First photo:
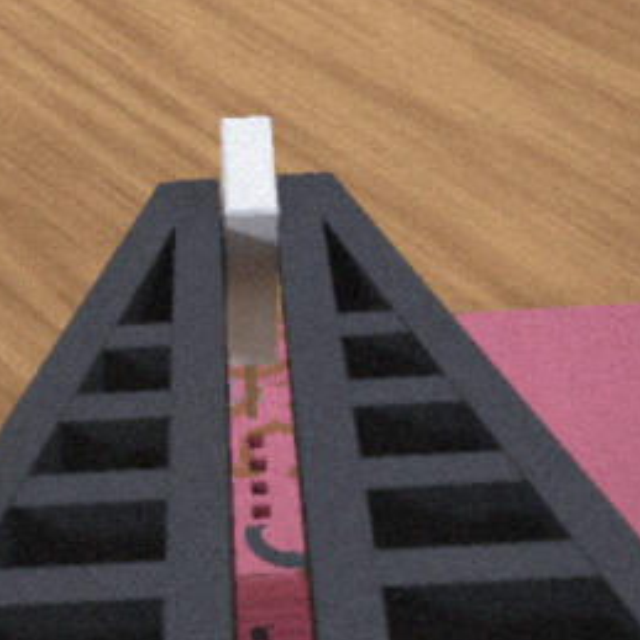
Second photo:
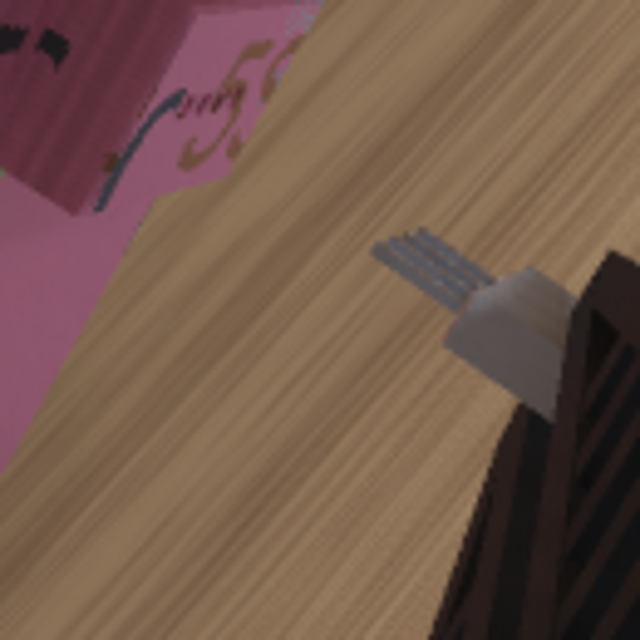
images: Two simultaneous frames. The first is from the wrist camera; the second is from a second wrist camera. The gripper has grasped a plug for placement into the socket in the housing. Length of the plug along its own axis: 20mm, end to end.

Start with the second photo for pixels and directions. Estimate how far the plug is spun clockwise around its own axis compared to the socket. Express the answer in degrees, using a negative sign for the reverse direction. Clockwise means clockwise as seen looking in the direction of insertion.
1

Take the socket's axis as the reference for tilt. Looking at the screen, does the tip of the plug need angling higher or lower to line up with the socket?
Lower

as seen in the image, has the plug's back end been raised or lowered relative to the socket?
it's been lowered.

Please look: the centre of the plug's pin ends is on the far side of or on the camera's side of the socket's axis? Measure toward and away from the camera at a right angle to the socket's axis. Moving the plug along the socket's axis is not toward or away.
Camera's side

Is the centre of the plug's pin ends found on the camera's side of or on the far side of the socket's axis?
Camera's side

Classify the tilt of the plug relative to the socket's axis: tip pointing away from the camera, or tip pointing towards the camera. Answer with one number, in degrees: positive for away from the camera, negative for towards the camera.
0
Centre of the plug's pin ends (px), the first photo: (249, 378)
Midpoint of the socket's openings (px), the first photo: (258, 475)
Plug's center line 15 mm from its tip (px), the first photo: (248, 218)
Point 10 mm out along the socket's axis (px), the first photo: (253, 380)
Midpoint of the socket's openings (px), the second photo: (212, 102)
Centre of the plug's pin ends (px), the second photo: (396, 239)
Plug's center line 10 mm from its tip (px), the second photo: (544, 343)
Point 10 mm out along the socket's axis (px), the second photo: (355, 195)
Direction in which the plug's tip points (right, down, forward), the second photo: [-0.81, -0.56, 0.16]
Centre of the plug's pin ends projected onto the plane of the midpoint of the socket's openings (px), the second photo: (186, 102)
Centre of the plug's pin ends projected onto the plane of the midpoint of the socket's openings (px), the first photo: (256, 516)

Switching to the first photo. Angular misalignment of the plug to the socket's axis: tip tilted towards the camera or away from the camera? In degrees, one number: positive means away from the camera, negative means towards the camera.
0
